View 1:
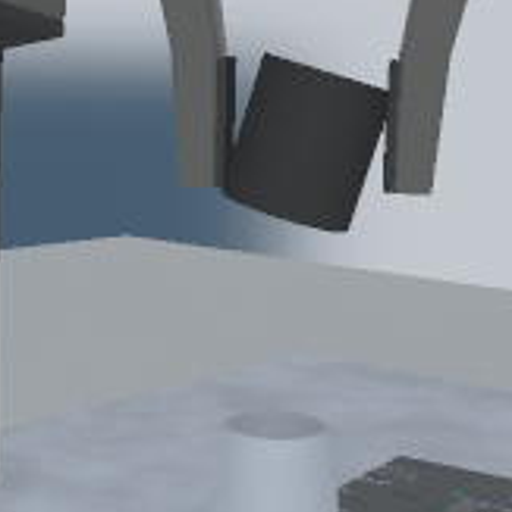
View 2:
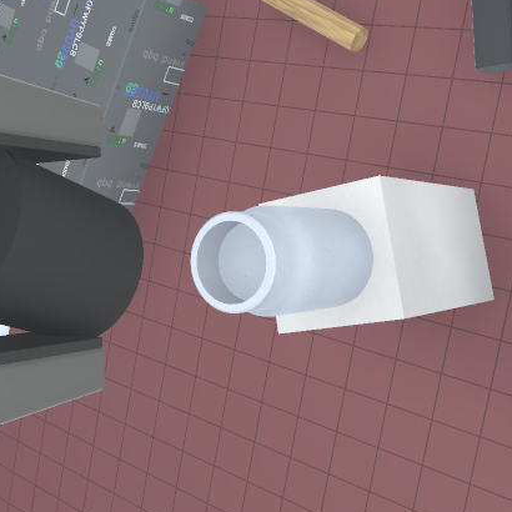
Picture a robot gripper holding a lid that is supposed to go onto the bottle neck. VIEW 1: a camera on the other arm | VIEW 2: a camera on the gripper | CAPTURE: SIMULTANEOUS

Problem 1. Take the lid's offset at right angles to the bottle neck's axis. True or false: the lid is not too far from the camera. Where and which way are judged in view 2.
False
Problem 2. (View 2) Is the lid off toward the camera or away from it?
away
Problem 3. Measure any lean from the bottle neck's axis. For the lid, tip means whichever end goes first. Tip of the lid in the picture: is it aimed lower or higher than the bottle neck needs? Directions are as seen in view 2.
lower
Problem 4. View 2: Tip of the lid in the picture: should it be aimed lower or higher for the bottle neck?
higher
